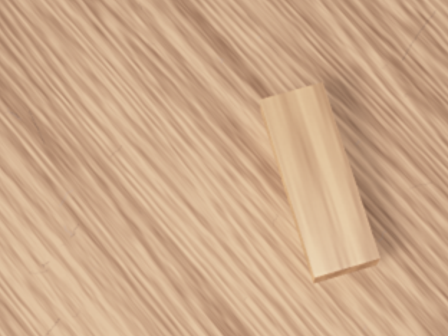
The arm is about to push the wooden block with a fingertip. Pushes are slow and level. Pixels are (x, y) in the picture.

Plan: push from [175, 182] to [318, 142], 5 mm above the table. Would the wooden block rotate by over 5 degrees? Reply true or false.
true
